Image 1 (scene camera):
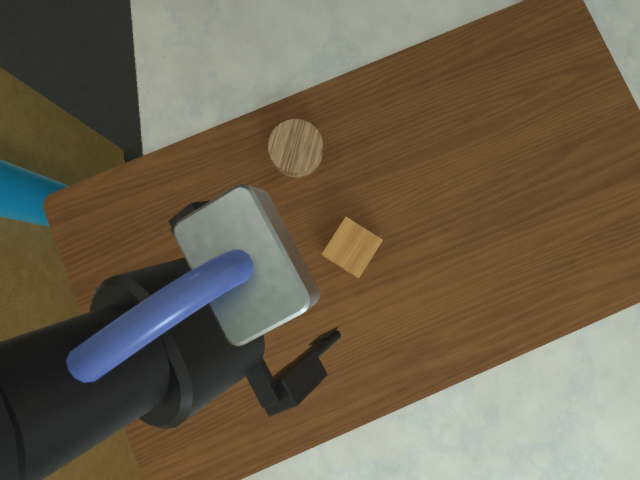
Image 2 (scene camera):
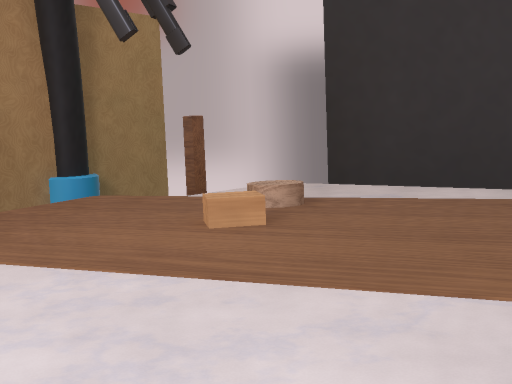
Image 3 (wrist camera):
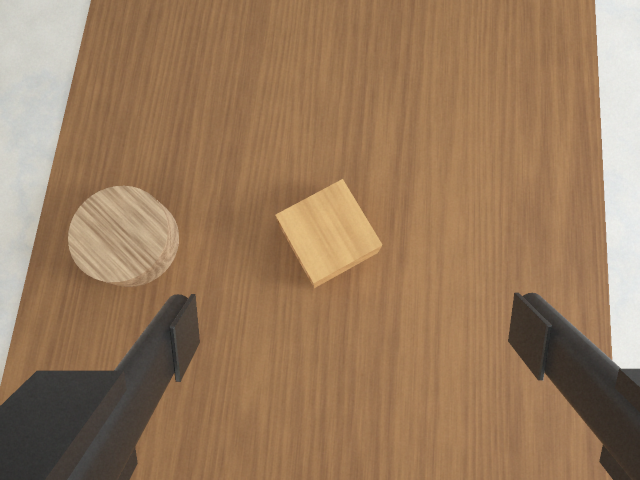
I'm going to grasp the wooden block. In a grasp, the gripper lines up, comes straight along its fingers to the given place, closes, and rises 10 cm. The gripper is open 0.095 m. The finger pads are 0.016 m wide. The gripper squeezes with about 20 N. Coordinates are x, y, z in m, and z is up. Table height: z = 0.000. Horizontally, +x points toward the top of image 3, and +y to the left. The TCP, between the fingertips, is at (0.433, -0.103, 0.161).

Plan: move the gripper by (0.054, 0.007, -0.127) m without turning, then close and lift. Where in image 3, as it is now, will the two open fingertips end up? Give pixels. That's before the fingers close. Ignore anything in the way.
(246, 239) and (405, 239)

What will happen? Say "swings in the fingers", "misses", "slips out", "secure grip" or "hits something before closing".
misses
